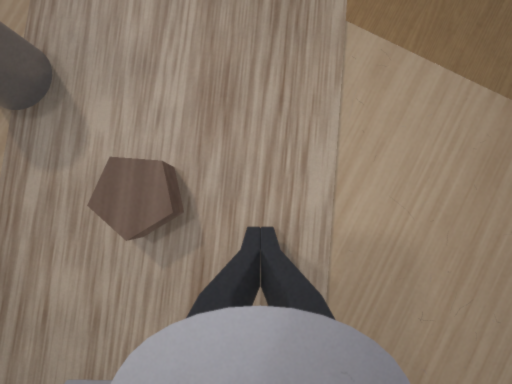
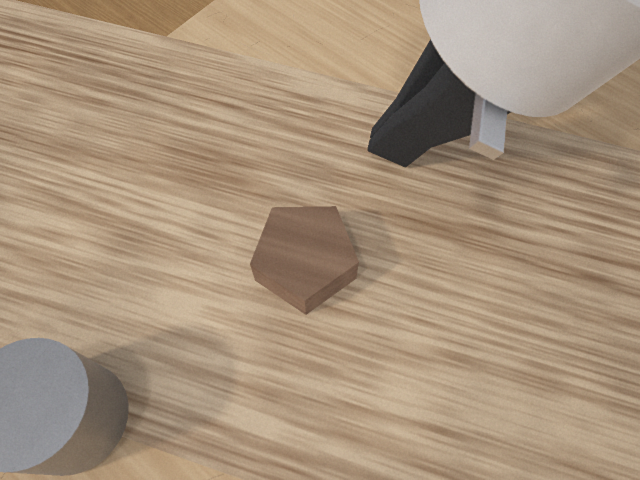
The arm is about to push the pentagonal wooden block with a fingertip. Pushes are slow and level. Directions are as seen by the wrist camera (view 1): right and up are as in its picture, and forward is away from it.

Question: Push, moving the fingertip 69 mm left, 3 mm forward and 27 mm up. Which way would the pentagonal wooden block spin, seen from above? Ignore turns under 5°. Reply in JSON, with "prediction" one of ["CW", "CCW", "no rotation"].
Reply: {"prediction": "no rotation"}

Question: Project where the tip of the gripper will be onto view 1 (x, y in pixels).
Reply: (141, 196)

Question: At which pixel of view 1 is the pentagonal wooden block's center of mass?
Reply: (140, 196)

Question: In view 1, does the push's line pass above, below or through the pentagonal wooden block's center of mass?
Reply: Through it
